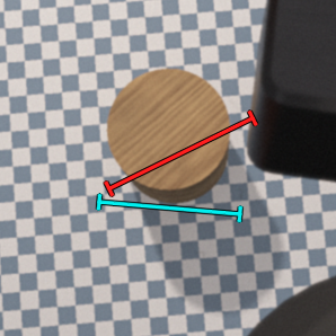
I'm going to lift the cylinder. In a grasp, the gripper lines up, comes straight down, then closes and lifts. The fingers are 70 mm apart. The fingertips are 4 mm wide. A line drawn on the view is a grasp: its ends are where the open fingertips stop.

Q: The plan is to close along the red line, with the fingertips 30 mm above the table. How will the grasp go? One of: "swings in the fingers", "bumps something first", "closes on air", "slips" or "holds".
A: holds
